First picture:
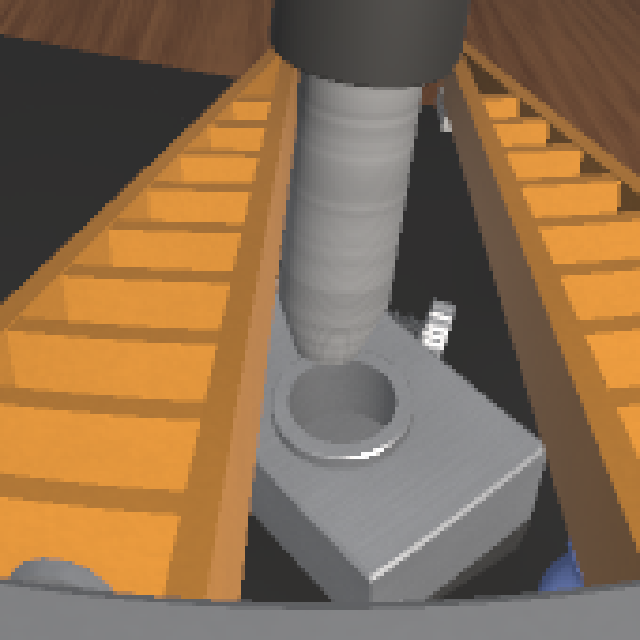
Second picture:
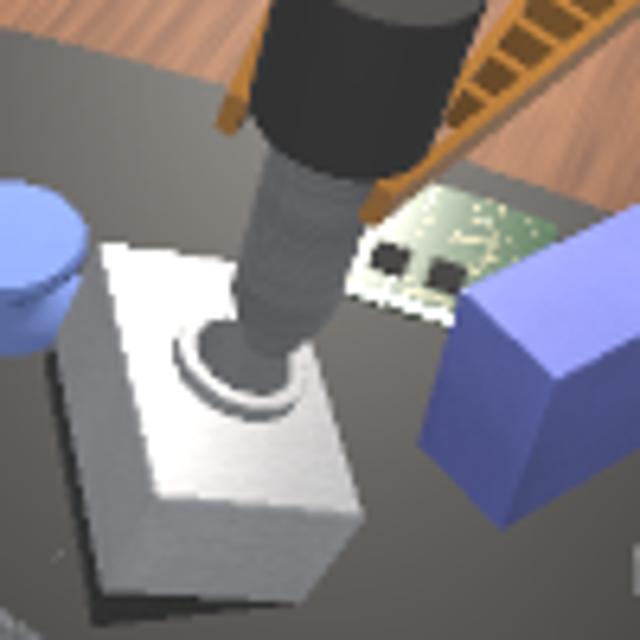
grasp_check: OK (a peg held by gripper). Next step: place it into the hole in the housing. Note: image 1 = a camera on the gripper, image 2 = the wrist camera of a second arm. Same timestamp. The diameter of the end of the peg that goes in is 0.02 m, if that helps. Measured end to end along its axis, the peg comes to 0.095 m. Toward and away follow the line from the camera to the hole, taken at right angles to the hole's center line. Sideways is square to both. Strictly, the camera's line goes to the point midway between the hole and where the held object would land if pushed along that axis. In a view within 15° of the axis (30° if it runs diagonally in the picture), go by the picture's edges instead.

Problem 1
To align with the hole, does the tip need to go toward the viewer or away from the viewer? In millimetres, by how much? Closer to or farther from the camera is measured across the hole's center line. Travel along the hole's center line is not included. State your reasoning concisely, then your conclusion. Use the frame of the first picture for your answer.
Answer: The first picture: tip at (326, 344), hole at (342, 400)
The second picture: tip at (271, 332), hole at (244, 356)
Let g be the gap along the axis, d the offset away from the first picture's camera, and s the offset to the right in the first picture
s ≈ -2.5 mm
In the first picture it looks 10.7 mm out along the axis: 0.57 g + 0.82 d + 0.01 s = 10.7
In the second picture it looks 6.7 mm out along the axis: 0.76 g - 0.65 d + 0.04 s = 6.7
Solving: g = 12.6 mm, d = 4.3 mm
Final answer: Toward, 4.3 mm
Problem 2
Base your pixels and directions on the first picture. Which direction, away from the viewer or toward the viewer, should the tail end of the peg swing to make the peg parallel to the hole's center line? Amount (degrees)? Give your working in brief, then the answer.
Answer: If it were straight, the peg would be seen about 38° from end-on
It's seen about 51° from end-on
Its tail end leans 51 - 38 = 13° away from the viewer, so its tip points toward the viewer
Final answer: Toward, 13°
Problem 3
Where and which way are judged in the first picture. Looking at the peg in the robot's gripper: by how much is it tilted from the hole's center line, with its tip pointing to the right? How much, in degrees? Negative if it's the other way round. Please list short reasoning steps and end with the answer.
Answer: Tip at (326, 344)
50 mm back along its center line: (357, 108)
If it were straight, that would be at (319, 144)
The difference has a component of 39.5 px to the right
At about 6.34 px/mm, that's 39.5 / 6.34 = 6.2 mm
Its tail end leans asin(6.2 / 50) = 7° that way, so its tip points to the left
Final answer: -7
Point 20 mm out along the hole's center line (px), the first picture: (340, 338)
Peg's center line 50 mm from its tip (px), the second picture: (328, 156)
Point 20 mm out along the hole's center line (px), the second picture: (283, 288)
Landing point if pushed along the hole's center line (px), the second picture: (246, 375)
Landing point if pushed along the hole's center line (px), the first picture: (328, 383)
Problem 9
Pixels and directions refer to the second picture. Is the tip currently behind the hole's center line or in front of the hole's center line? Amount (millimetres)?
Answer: In front, 4.5 mm
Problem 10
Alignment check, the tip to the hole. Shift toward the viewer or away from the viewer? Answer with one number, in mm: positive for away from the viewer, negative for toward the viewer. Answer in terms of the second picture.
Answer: 4.5
